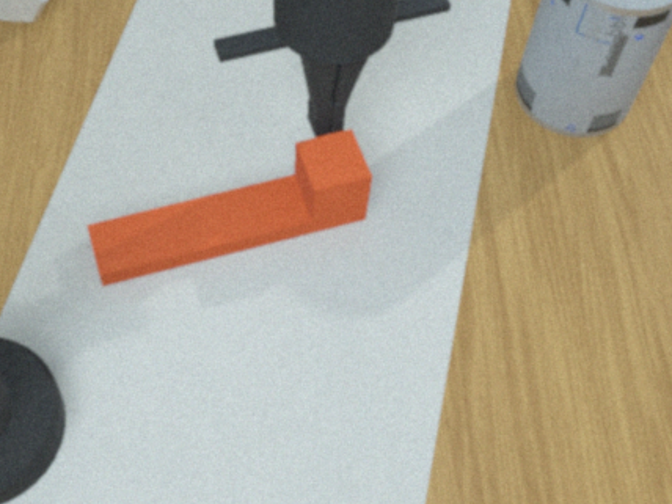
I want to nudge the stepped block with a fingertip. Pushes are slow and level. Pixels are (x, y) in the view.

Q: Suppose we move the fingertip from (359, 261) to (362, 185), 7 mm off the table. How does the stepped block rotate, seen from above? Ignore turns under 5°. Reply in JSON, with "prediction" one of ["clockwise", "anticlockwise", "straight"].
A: {"prediction": "anticlockwise"}
